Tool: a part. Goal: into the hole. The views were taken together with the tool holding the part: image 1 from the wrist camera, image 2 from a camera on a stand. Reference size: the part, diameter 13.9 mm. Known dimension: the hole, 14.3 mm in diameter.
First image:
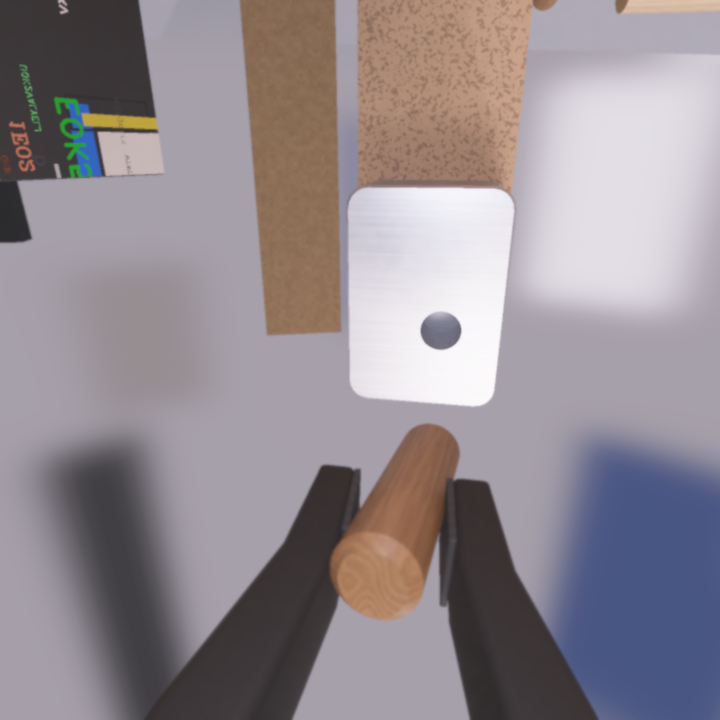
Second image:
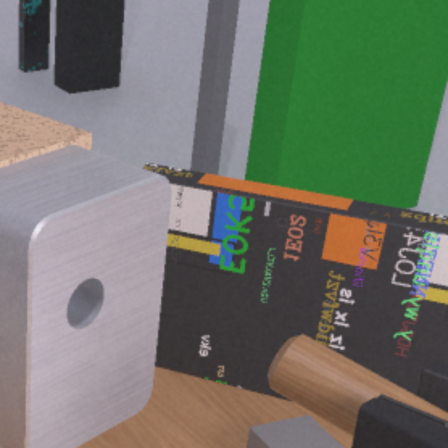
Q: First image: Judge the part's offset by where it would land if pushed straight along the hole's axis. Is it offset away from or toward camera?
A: Away
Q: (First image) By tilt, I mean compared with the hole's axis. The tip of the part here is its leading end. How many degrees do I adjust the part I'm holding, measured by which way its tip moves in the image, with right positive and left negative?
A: -8°
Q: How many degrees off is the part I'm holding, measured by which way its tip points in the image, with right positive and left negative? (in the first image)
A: 8°
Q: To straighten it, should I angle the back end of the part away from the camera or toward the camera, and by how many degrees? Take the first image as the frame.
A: Away from the camera, 11 degrees
